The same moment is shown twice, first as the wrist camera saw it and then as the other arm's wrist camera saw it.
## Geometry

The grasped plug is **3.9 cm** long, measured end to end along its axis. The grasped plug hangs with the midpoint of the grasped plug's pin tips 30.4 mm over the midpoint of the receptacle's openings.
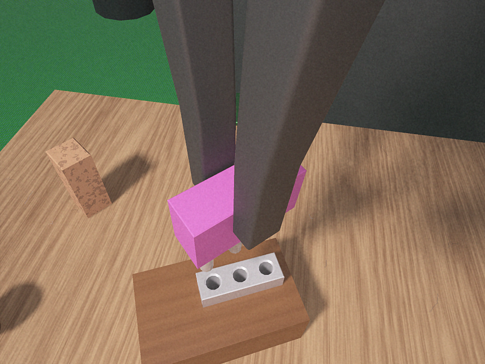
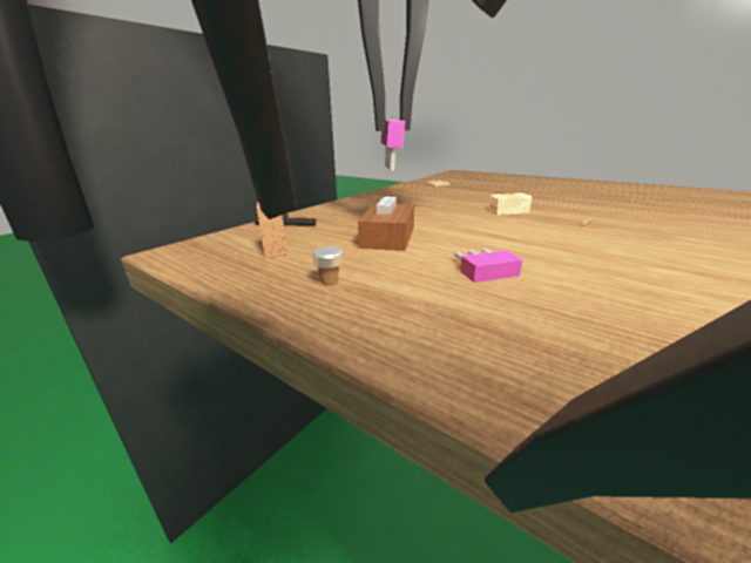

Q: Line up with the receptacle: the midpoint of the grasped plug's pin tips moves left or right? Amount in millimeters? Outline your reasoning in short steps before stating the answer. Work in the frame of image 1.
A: Bottom at x=234, y=247, receptacle at x=240, y=274
Gap along the axis ≈ 30.4 mm
Pushed straight in, it lands at x=233, y=283
Its miss has a component of 5.9 px left
Scale that way ≈ 2.32 px/mm
Offset = 5.9 / 2.32 = 2.5 mm
Answer: Right, 2.5 mm
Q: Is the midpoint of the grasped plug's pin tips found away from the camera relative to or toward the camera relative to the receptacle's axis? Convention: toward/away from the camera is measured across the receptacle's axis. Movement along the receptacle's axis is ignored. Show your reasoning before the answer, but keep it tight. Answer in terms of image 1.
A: Image 1: bottom at x=234, y=247, receptacle at x=240, y=274
Image 2: bottom at x=389, y=167, receptacle at x=386, y=200
Let g be the gap along the axis, d the offset away from image 1's camera, and s the offset to the right in image 1
s ≈ -2.5 mm
In image 1 it looks 9.4 mm out along the axis: 0.43 g + 0.9 d + 0.02 s = 9.4
In image 2 it looks 28.9 mm out along the axis: 0.98 g + 0.1 d + 0.19 s = 28.9
Solving: g = 30.4 mm, d = -4.0 mm
Answer: Toward
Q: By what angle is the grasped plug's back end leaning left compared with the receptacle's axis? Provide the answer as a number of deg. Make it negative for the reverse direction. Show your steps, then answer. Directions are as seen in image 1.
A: Bottom at x=234, y=247
10 mm back along its center line: x=235, y=234
If it were straight, that would be at x=235, y=232
The difference has a component of 0.9 px right
At about 2.96 px/mm, that's 0.9 / 2.96 = 0.3 mm
Its back end leans asin(0.3 / 10) = 2° that way, so its bottom points left
Answer: -2
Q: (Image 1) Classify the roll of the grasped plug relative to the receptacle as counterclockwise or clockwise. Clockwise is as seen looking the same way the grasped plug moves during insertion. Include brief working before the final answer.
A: Across its bottom, its midline runs from x=201, y=268 to x=265, y=227
Matched to the receptacle, that would run from x=195, y=257 to x=271, y=238
So it's rolled about 19° counterclockwise
Answer: Counterclockwise
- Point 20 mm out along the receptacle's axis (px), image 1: x=241, y=251
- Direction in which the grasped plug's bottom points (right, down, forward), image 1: [-0.06, 0.59, 0.80]
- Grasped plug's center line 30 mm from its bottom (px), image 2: x=391, y=132
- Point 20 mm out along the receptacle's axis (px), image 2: x=386, y=179
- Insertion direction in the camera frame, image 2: [0.02, 0.90, 0.43]
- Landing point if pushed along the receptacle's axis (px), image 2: x=389, y=201
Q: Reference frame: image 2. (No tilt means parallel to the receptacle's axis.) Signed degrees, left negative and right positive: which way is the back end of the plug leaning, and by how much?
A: +5°
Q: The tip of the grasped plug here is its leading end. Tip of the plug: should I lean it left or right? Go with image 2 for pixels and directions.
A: Right.
